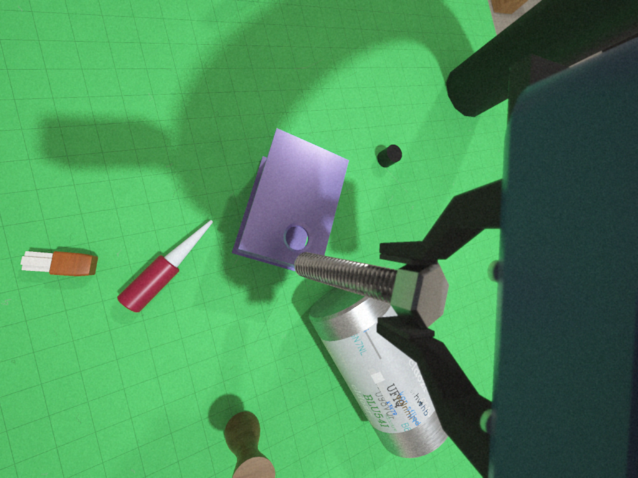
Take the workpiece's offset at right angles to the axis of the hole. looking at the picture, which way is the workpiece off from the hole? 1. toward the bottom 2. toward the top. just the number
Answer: 1
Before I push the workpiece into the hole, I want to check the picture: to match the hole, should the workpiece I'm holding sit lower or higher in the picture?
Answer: higher
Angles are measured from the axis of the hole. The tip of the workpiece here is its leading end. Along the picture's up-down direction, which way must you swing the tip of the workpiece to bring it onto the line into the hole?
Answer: Downward
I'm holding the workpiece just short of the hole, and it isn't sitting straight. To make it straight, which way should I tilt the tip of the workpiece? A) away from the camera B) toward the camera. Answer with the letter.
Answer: A
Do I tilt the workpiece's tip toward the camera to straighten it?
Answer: No.
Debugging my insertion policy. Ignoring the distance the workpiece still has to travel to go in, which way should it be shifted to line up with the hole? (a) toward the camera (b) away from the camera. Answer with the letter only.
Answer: b
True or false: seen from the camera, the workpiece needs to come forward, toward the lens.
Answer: False
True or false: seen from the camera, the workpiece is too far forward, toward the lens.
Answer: True
